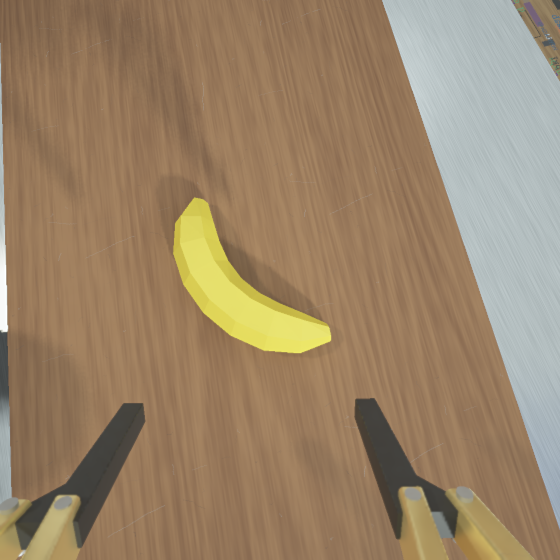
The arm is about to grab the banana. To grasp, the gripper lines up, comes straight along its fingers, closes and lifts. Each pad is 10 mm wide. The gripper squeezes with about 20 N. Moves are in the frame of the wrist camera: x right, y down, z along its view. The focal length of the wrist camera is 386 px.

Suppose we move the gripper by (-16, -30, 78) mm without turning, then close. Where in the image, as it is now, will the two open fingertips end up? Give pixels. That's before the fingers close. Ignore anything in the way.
(162, 322) and (305, 320)

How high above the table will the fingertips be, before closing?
10 mm

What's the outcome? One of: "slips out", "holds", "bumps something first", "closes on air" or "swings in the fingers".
bumps something first
